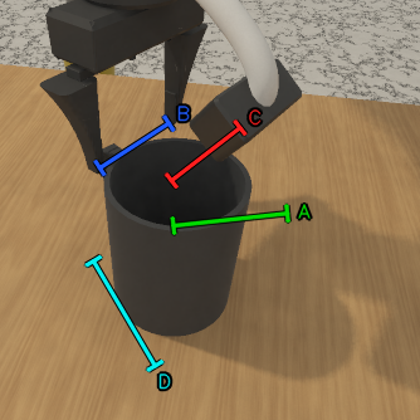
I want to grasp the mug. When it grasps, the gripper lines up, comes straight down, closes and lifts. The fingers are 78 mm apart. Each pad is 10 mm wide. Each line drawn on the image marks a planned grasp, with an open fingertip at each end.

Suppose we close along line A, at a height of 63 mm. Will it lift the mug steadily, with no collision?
Yes.
